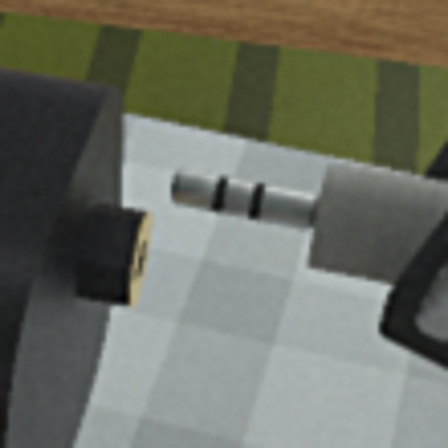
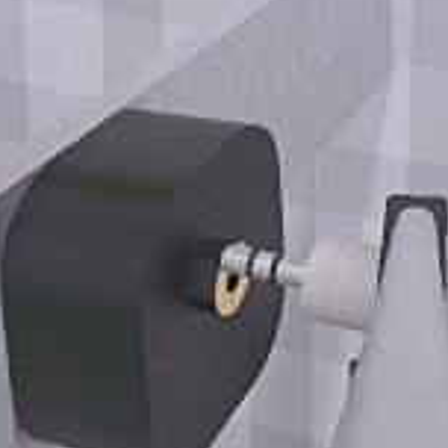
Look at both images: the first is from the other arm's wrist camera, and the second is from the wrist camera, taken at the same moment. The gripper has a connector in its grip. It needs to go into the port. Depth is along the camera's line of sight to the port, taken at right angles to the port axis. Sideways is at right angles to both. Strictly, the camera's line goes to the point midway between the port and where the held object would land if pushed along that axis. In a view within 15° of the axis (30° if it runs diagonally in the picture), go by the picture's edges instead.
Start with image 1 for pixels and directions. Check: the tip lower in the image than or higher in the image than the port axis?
higher

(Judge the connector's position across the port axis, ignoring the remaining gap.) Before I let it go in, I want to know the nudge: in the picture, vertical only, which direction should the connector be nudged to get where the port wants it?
Down

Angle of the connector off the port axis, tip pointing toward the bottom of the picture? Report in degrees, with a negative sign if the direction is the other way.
-1

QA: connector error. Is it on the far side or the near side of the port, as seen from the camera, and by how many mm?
Far side, 2 mm

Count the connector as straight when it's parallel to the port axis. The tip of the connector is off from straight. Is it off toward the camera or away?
away
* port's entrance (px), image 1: [140, 259]
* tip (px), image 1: [173, 185]
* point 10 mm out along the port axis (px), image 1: [245, 278]
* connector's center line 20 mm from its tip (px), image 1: [381, 226]
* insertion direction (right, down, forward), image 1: [-0.98, -0.17, 0.10]
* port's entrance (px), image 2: [233, 279]
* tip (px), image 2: [224, 257]
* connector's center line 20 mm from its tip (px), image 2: [360, 286]
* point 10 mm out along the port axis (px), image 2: [297, 290]
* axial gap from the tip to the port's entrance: 2 mm
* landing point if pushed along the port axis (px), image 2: [214, 255]
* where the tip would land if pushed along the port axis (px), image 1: [157, 182]
